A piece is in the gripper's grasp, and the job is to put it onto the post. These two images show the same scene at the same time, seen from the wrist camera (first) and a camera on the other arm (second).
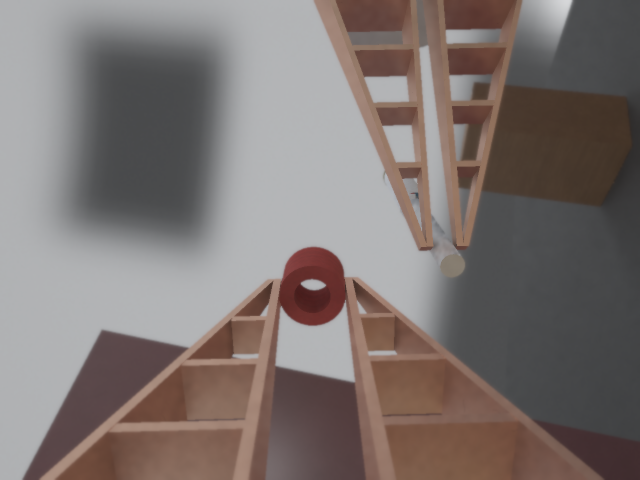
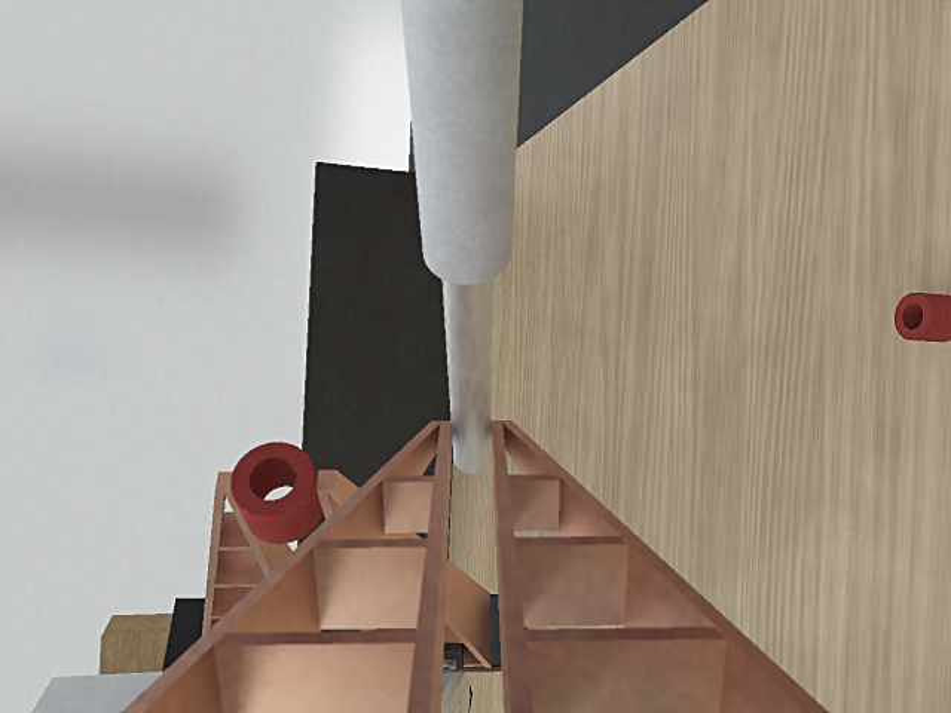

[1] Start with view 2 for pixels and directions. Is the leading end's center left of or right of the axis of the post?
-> Left
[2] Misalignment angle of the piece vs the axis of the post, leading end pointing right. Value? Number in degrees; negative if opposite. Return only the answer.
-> +2.1
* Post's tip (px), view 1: [452, 265]
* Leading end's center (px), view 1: [314, 274]
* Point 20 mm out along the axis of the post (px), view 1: [474, 300]
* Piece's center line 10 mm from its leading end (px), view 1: [312, 292]
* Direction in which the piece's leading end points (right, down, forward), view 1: [0.02, -0.34, 0.94]
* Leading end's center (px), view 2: [272, 478]
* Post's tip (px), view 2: [472, 457]
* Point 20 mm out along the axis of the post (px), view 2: [473, 504]
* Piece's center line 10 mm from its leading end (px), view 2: [281, 501]
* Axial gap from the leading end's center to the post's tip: 6 mm
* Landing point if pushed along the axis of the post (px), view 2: [265, 464]
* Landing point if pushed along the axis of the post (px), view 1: [313, 265]
